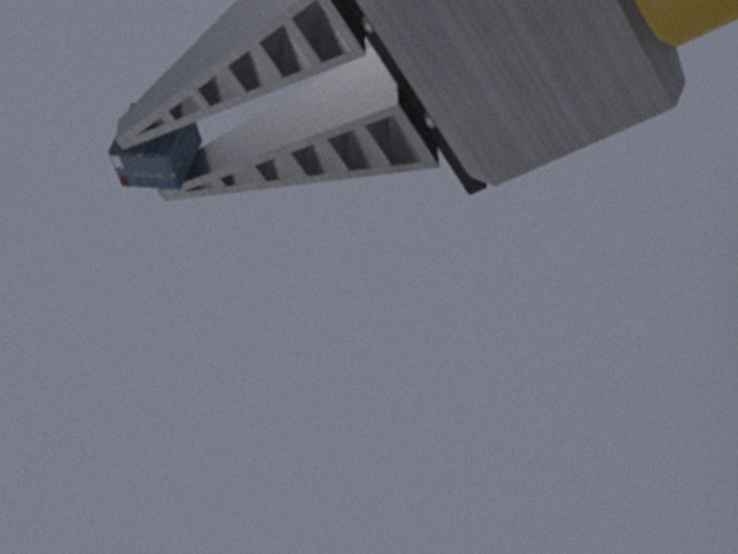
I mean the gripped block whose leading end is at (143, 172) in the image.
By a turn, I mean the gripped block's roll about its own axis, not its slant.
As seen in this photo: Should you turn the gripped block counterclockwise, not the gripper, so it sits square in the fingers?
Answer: Yes
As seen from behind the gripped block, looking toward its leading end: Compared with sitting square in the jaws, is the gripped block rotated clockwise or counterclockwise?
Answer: Counterclockwise
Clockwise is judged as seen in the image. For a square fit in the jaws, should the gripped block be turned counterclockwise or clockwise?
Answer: Counterclockwise
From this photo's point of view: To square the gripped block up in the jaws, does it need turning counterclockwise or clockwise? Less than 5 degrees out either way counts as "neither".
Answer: Counterclockwise
